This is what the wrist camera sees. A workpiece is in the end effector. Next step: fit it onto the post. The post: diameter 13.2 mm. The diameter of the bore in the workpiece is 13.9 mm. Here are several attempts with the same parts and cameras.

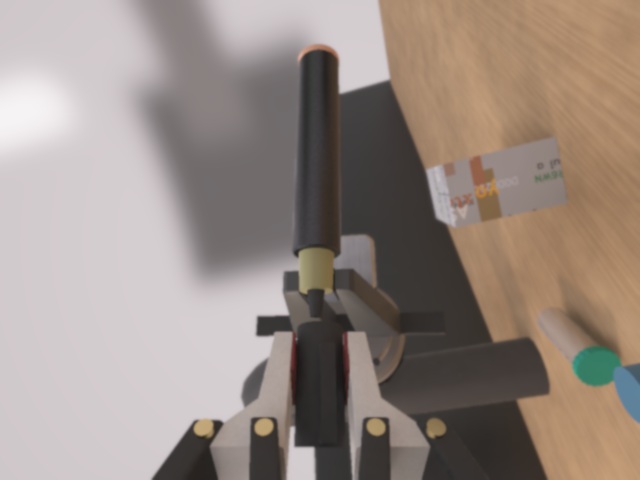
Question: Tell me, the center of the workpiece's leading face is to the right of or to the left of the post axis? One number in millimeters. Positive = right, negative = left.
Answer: 1.6

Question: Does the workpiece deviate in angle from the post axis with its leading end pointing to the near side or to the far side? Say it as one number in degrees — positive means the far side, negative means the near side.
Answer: 7

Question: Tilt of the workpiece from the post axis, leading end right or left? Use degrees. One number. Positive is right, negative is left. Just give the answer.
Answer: 0

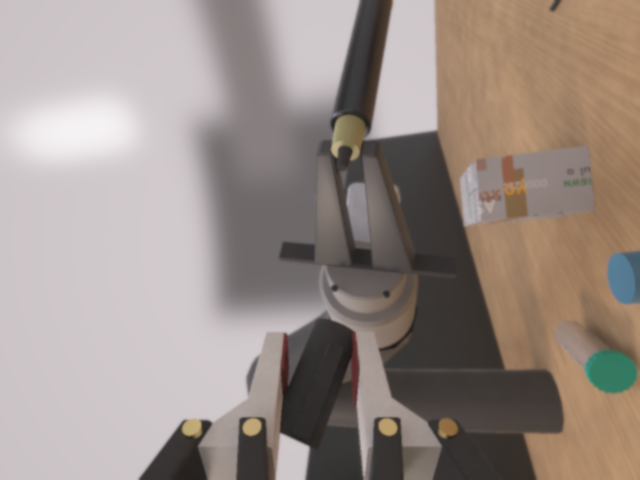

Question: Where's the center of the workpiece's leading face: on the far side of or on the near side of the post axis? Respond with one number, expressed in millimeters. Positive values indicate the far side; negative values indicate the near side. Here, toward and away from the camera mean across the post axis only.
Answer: 7.5

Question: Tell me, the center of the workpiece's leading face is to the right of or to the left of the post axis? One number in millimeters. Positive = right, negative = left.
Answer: 9.5

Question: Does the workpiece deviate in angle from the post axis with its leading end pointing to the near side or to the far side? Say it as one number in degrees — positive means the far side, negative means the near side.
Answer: 0

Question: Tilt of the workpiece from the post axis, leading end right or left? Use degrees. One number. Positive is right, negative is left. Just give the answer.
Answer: 12

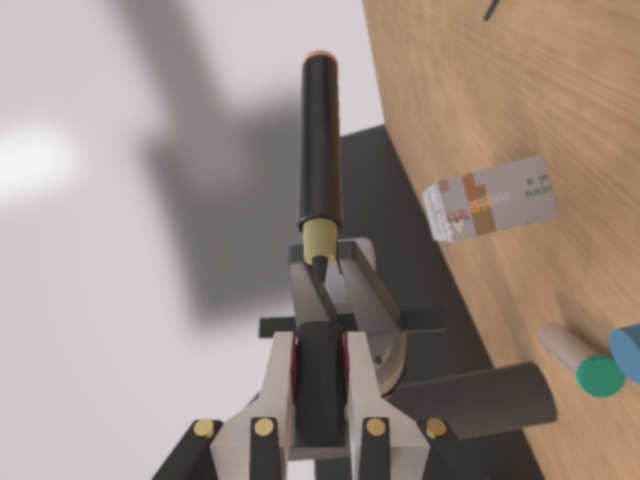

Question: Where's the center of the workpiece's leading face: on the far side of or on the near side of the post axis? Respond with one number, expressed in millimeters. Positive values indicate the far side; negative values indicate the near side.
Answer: 0.0

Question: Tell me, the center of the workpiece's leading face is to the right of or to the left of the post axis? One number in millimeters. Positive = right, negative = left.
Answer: 0.0

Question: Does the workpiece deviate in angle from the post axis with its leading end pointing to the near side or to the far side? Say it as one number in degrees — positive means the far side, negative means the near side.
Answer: 0

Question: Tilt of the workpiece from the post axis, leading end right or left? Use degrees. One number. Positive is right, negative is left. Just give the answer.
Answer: 0

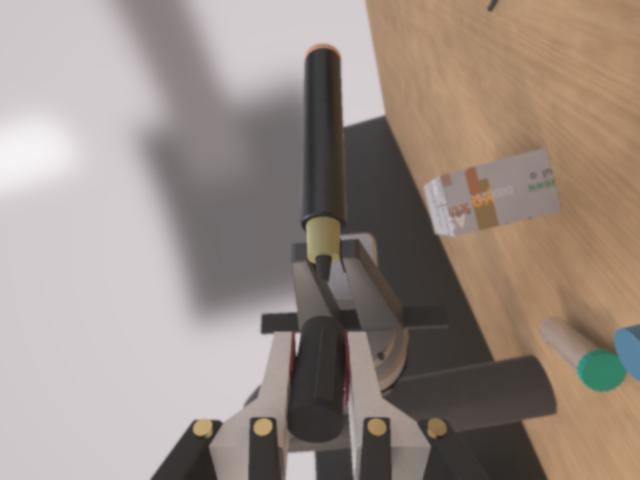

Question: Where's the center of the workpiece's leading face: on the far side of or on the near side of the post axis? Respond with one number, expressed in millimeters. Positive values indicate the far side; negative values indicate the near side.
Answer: 5.4

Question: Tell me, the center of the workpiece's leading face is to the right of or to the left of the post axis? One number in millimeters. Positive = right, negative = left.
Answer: -0.2

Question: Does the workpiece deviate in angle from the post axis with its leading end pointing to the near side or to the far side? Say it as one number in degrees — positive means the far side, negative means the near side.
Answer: 35

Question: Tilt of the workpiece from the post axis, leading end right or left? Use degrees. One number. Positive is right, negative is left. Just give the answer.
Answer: 4

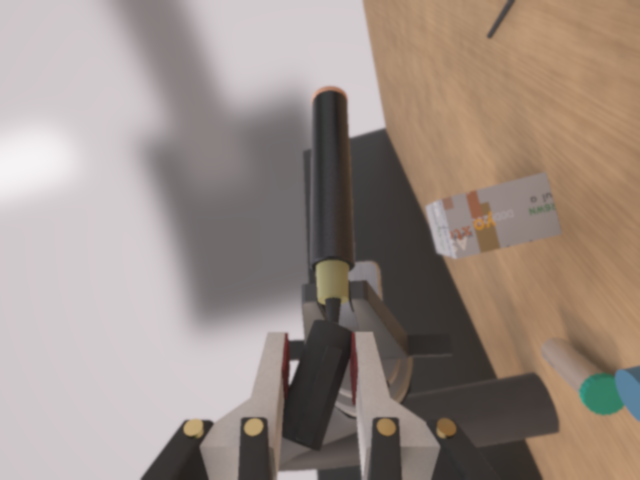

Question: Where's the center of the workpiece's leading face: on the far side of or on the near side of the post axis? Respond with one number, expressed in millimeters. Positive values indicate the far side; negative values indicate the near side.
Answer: -11.3

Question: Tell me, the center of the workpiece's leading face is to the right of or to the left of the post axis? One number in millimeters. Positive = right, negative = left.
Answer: 0.6

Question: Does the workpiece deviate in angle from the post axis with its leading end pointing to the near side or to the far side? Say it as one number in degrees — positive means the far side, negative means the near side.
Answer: -3

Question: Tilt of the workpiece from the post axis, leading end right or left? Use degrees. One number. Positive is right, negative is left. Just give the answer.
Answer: 20

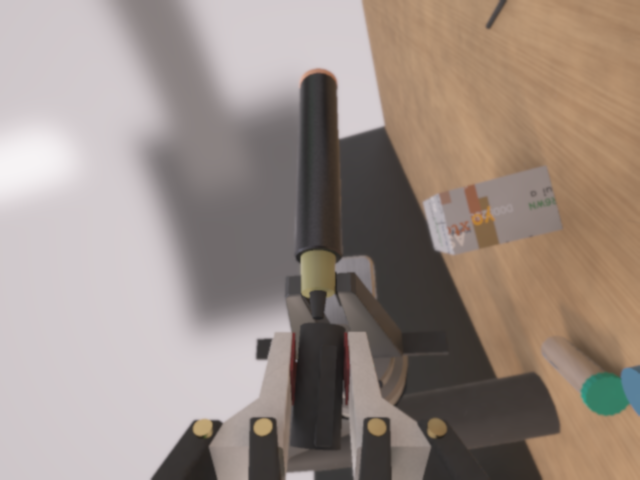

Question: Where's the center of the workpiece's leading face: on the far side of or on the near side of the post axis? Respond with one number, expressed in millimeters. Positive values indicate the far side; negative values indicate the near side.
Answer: -0.2

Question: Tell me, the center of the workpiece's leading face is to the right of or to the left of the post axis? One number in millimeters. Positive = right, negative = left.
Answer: 1.7

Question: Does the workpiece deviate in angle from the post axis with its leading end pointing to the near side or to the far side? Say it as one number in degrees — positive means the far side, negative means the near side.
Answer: -5

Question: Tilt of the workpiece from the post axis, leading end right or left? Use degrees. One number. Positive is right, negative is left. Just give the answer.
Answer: 4
